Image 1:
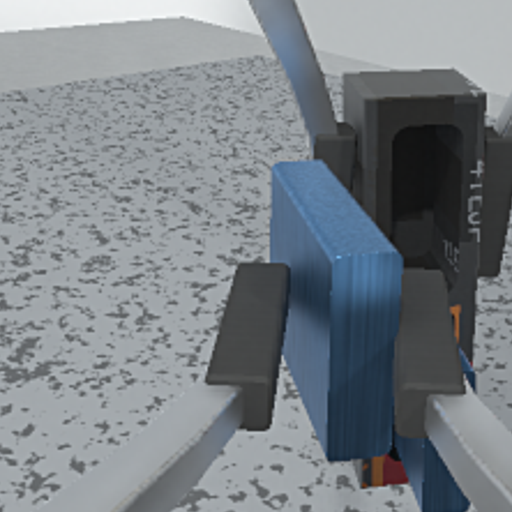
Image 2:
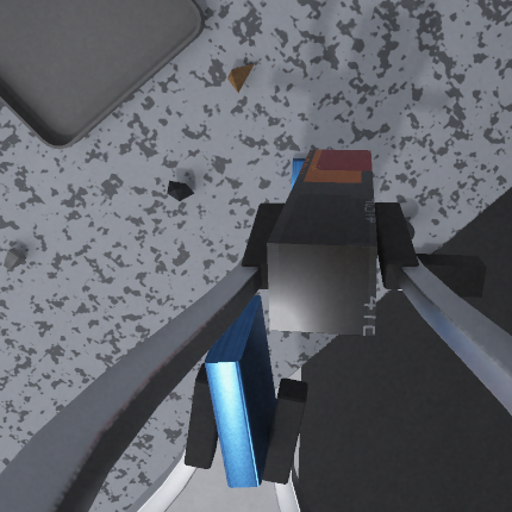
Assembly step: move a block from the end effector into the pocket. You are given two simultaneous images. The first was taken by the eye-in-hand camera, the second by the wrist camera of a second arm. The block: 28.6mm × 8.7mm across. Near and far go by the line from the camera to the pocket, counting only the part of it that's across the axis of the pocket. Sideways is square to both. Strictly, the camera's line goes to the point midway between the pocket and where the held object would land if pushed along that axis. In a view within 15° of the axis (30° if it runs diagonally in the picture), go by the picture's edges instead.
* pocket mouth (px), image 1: [425, 213]
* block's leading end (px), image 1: [297, 246]
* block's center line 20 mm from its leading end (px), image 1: [329, 302]
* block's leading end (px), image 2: [235, 325]
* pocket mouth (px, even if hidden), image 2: [331, 281]
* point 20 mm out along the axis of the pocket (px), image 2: [330, 351]
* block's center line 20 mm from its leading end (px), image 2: [246, 390]
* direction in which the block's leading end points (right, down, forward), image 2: [-0.10, -0.97, -0.24]
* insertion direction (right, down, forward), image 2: [0.00, -0.97, -0.25]
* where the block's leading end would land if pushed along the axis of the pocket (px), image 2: [233, 280]
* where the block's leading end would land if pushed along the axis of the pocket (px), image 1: [287, 216]
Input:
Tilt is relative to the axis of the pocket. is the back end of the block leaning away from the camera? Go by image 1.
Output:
yes
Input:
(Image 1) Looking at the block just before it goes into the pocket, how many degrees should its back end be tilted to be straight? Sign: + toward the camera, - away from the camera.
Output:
+3°
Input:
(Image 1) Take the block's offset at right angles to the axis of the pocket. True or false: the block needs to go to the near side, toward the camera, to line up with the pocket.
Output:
False
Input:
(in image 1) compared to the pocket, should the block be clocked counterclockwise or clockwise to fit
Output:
counterclockwise
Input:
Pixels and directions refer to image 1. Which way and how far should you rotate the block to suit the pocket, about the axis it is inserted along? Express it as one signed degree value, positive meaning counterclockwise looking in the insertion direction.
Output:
+2°
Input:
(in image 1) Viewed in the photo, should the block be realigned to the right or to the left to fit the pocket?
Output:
Right
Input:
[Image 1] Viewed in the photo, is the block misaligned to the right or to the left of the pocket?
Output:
Left
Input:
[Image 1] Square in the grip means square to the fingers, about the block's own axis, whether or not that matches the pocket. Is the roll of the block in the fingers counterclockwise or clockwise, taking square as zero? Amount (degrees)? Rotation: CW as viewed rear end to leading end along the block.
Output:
0°
